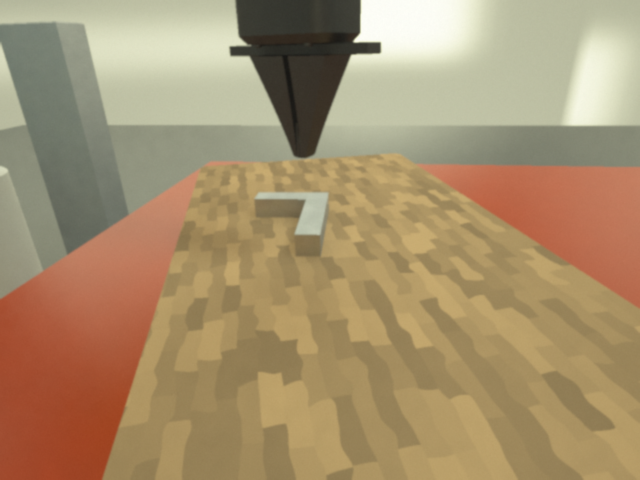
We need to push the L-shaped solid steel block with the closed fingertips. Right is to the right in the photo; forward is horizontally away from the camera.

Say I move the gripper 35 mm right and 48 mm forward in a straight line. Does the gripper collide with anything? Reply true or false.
false
